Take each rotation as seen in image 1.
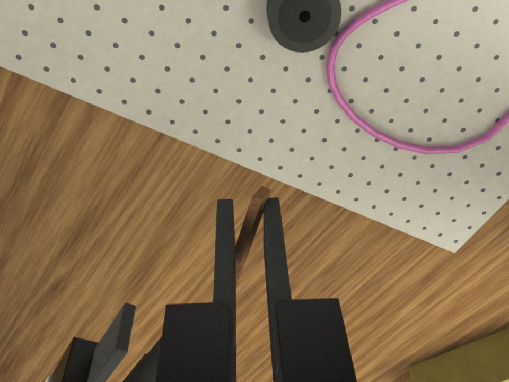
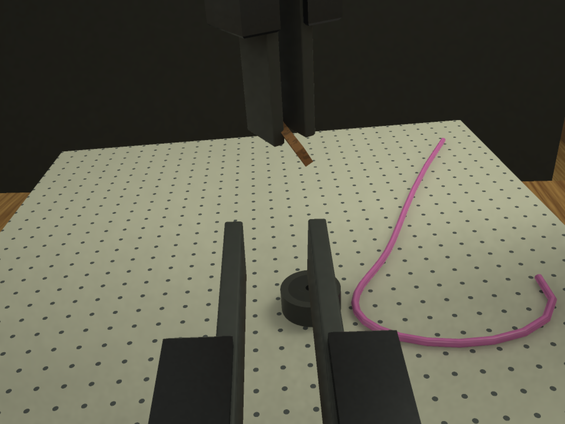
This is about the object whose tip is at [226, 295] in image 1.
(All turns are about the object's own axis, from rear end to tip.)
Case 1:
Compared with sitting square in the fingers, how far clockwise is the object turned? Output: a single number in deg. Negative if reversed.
28
